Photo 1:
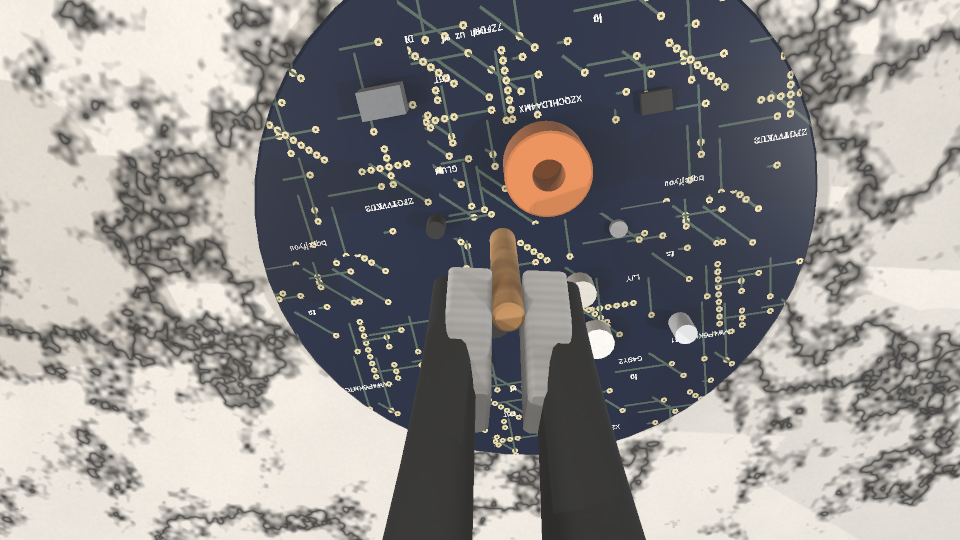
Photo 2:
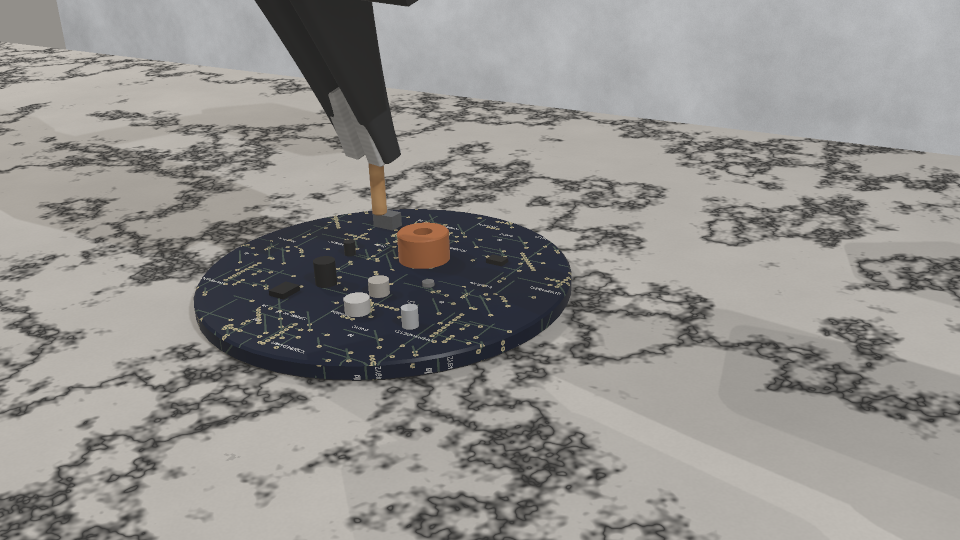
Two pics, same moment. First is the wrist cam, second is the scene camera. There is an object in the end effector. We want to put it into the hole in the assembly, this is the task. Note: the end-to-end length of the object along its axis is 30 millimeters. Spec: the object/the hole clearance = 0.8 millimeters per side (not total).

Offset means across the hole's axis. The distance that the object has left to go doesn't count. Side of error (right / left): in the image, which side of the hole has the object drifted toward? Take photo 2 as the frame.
Left
